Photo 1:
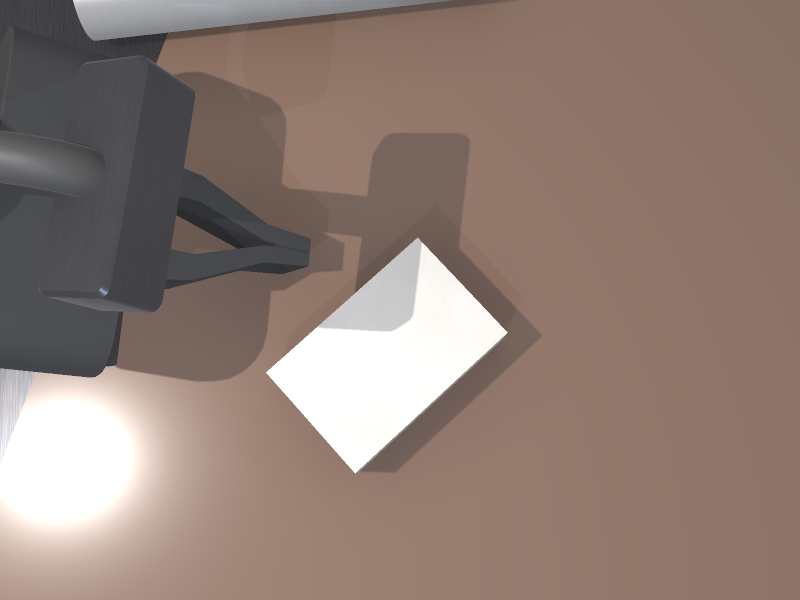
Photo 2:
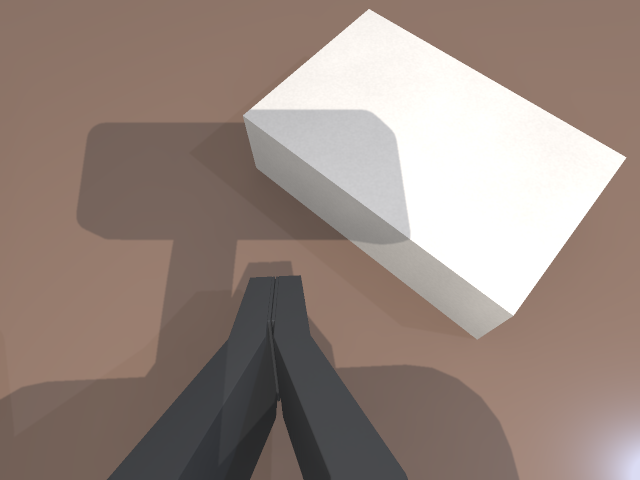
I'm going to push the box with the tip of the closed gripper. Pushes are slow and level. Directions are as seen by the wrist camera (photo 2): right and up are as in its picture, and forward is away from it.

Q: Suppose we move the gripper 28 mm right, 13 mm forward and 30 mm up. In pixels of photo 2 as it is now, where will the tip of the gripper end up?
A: (387, 198)

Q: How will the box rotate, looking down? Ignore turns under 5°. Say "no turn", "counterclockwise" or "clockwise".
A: no turn

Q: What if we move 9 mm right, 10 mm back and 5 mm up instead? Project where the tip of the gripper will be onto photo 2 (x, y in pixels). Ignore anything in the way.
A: (314, 299)

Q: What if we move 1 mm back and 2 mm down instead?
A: (277, 325)
